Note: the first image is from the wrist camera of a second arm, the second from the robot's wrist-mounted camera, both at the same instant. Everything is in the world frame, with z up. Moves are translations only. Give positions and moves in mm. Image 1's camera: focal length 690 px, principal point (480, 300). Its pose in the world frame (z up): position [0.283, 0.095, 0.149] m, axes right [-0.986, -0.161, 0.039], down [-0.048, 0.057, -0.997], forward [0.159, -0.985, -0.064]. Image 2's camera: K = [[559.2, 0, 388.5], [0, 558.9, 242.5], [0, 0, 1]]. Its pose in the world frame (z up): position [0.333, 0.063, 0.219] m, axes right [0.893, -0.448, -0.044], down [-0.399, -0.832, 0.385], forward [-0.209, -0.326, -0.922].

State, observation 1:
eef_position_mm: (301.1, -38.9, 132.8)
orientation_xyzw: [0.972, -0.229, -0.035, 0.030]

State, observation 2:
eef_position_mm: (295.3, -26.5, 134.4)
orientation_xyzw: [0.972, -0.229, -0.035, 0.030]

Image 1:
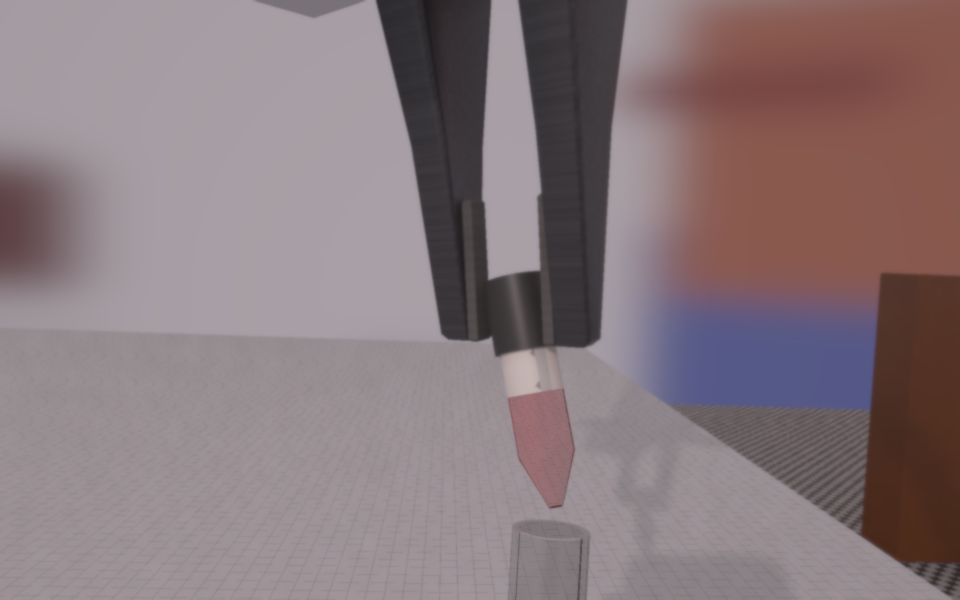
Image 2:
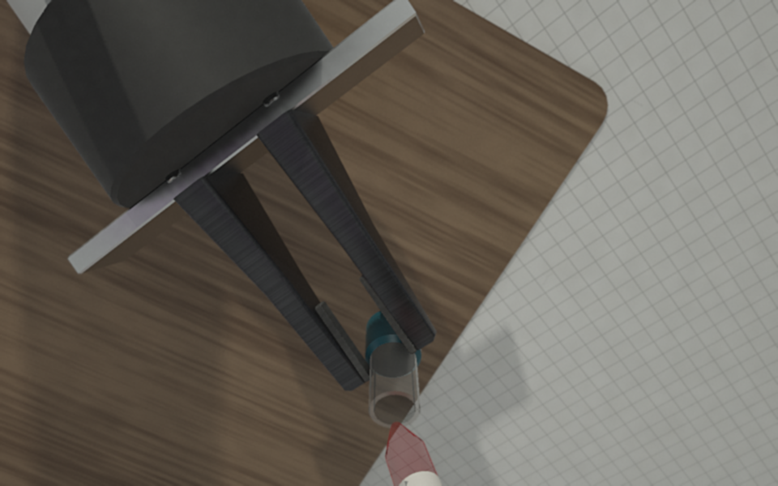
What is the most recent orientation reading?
[0.972, -0.229, -0.035, 0.030]
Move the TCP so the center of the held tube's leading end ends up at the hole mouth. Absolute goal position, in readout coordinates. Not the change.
(295.9, -24.4, 131.1)
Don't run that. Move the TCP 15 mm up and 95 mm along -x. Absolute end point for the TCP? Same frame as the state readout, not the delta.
(200.3, -26.5, 149.4)
